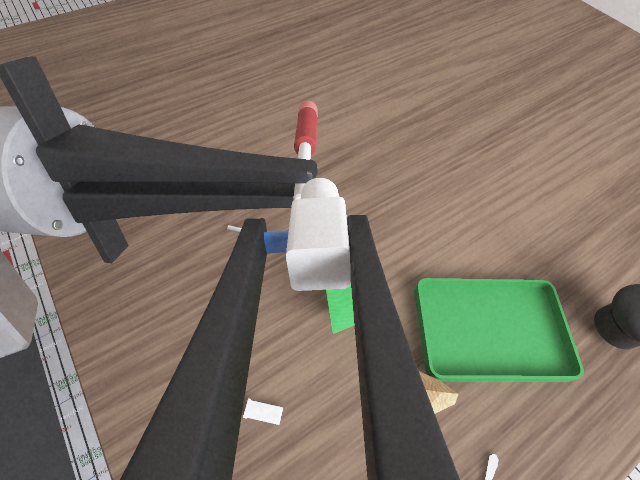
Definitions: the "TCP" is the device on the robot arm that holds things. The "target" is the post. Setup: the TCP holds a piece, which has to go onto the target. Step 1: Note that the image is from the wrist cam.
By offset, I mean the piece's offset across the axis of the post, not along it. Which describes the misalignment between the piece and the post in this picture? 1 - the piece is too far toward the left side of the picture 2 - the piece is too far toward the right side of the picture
2
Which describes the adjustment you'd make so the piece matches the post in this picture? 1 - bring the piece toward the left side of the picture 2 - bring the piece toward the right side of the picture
1
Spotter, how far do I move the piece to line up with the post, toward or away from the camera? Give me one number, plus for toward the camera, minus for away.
-10.5 mm
